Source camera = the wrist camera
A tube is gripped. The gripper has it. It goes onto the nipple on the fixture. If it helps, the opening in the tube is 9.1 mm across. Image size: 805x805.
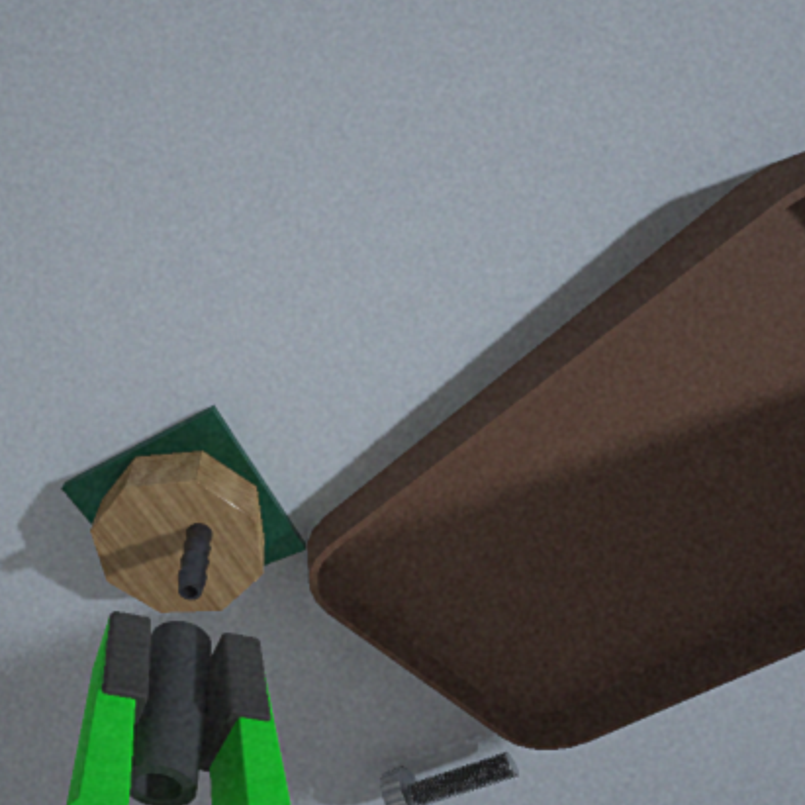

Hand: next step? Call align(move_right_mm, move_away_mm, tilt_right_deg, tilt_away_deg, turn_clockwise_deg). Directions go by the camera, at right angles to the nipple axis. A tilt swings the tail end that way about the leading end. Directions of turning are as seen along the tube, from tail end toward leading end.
align(0.2, 9.5, 0, -1, 0)
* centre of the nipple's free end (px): (190, 591)
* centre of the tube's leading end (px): (181, 641)
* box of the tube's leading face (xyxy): [150, 619, 211, 662]
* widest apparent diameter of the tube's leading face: 62 px
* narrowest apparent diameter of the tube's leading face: 42 px
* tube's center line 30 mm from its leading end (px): (162, 761)
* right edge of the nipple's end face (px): (201, 593)
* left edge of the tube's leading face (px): (150, 636)
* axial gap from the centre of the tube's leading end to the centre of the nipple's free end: 26 mm
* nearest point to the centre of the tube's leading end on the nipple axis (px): (177, 667)
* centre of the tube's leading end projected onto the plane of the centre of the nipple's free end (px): (193, 566)
